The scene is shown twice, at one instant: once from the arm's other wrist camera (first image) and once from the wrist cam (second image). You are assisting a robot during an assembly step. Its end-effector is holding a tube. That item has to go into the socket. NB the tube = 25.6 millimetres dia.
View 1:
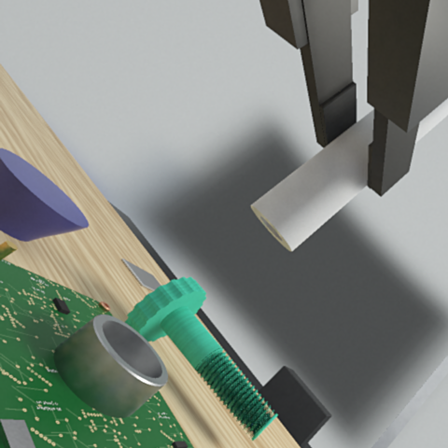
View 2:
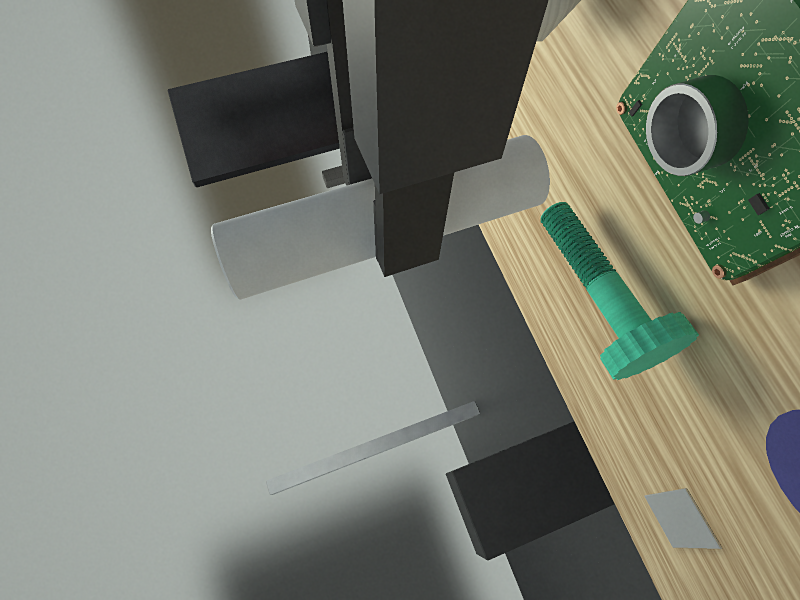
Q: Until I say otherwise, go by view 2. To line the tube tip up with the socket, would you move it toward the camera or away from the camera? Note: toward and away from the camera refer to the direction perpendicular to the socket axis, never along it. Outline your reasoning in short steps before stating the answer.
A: View 2: leading end at (530, 170), socket at (677, 131)
View 1: leading end at (271, 228), socket at (133, 348)
Let g be the gap along the axis, d the offset away from view 2's camera, and s the offset downward in view 2
s ≈ -1.9 mm
In view 2 it looks 47.0 mm out along the axis: 0.74 g + 0.67 d = 47.0
In view 1 it looks -1.7 mm across the axis (down is positive): 0.86 d - 0.51 s = -1.7
Solving: g = 66.3 mm, d = -3.1 mm
=> Away

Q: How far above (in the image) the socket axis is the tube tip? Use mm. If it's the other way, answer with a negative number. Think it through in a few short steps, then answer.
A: Leading end at (530, 170), socket at (677, 131)
Gap along the axis ≈ 66.2 mm
Pushed straight in, it lands at (682, 124)
Its miss has a component of 5.1 px up in the image
Scale that way ≈ 2.62 px/mm
Offset = 5.1 / 2.62 = 1.9 mm
=> 1.9

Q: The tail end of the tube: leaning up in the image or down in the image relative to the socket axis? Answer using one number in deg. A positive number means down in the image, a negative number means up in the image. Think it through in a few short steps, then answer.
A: Leading end at (530, 170)
50 mm back along its center line: (401, 209)
If it were straight, that would be at (401, 209)
The difference has a component of 0.0 px down in the image
At about 2.94 px/mm, that's 0.0 / 2.94 = 0.0 mm
Its tail end leans asin(0.0 / 50) = 0° that way
=> 0
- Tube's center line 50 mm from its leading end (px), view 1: (355, 159)
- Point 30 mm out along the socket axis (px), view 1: (202, 291)
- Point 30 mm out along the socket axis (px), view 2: (611, 151)
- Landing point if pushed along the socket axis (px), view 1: (127, 347)

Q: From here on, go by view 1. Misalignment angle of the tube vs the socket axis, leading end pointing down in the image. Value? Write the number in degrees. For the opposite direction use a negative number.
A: 0
